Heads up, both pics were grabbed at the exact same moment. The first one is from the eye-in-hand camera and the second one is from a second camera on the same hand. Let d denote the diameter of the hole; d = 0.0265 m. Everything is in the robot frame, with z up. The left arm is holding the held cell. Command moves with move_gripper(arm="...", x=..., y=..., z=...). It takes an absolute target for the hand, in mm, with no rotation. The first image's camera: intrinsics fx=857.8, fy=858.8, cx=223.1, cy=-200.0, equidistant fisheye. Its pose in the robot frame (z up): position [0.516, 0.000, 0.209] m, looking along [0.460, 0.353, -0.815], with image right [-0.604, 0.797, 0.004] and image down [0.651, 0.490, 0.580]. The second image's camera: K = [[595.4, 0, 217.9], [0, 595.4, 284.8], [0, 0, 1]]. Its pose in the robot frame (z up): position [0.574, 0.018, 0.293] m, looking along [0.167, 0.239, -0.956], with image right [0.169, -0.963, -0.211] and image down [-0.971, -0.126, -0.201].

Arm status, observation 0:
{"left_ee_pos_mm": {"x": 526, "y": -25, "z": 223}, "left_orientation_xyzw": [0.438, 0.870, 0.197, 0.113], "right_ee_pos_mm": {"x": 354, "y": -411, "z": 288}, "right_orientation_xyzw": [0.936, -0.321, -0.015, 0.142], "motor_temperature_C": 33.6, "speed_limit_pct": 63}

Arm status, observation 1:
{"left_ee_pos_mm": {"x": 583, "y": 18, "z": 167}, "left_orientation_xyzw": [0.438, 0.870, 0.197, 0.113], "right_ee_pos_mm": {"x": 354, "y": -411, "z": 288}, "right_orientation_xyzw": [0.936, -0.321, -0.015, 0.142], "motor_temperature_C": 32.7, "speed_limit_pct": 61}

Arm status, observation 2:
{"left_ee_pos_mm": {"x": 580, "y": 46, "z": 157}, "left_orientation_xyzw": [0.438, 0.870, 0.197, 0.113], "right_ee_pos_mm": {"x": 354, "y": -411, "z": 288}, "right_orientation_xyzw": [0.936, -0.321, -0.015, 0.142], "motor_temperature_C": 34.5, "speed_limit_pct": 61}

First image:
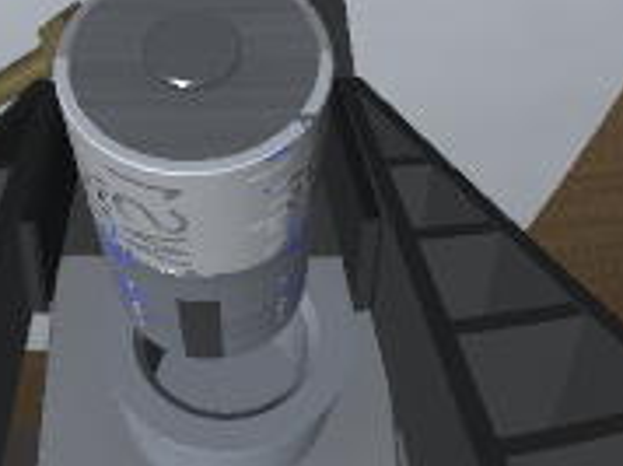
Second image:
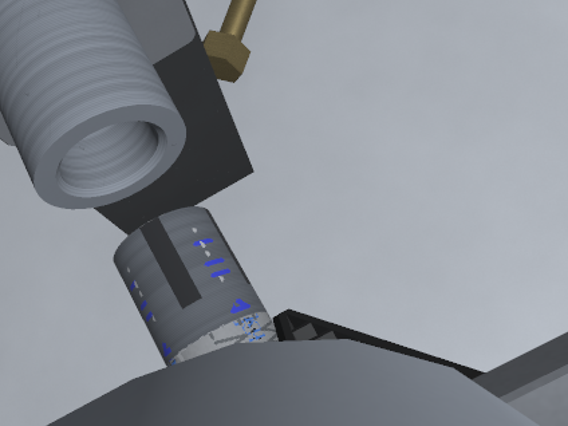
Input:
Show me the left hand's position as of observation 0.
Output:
{"x": 526, "y": -25, "z": 223}
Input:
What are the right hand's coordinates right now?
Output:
{"x": 354, "y": -411, "z": 288}
